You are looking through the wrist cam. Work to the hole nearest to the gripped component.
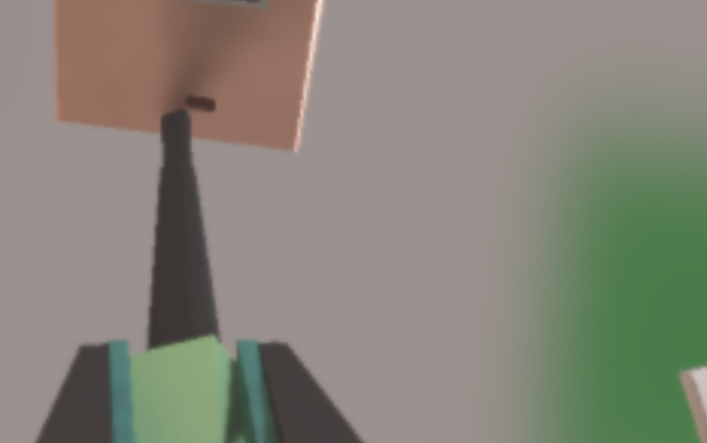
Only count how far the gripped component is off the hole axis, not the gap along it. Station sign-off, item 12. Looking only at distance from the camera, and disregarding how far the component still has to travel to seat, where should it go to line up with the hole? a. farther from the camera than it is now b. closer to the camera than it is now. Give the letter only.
b
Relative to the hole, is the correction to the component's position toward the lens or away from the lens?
Toward the lens
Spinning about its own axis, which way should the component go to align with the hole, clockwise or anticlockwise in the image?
It should go clockwise.
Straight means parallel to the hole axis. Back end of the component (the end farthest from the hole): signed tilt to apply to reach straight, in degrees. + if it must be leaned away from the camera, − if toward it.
-5°
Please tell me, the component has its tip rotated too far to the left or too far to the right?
Too far to the left.
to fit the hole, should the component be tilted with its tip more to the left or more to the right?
right
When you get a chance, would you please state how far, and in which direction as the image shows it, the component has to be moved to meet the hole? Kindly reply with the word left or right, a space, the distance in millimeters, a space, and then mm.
right 3 mm
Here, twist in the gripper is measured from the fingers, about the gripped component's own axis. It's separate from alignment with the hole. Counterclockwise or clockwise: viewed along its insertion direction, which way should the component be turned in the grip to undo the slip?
It should be turned clockwise in the grip.
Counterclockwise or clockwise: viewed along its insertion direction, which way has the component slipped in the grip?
It has slipped counterclockwise in the grip.
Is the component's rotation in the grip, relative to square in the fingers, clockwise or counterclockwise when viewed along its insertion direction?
Counterclockwise
